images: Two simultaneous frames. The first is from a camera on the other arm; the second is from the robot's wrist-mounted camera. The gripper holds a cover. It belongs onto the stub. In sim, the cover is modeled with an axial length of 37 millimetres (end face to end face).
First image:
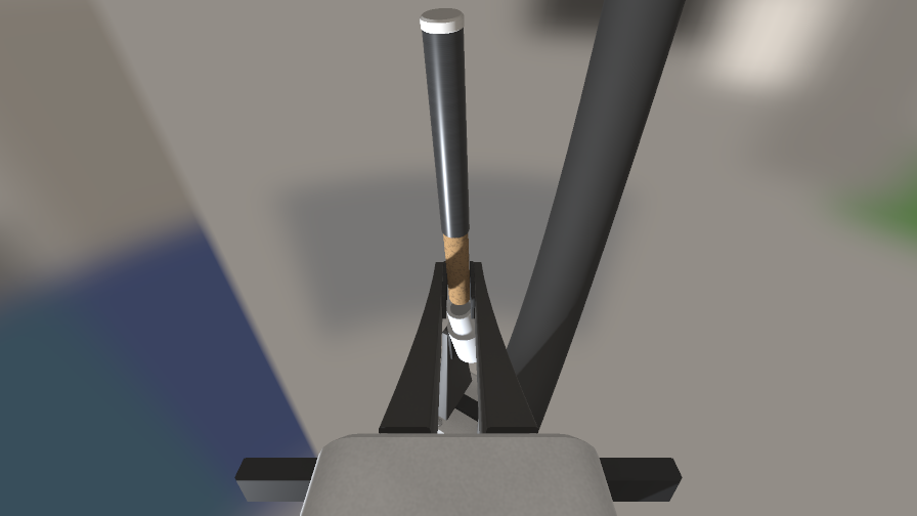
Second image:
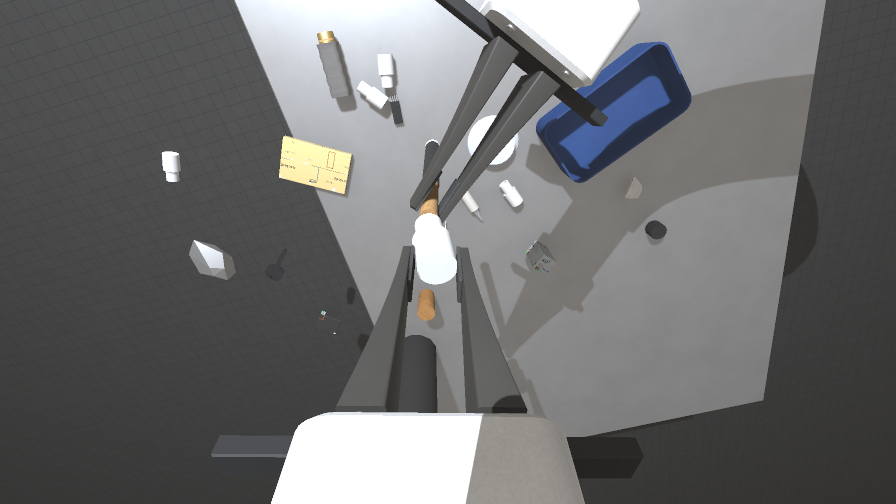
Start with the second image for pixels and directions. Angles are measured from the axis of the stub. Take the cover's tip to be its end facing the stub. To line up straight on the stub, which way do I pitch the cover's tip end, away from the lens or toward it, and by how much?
Away from the lens, 3°
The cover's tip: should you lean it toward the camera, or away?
away
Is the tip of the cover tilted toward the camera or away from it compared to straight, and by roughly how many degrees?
Toward the camera, 3°
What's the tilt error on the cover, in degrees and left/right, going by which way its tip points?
8° left
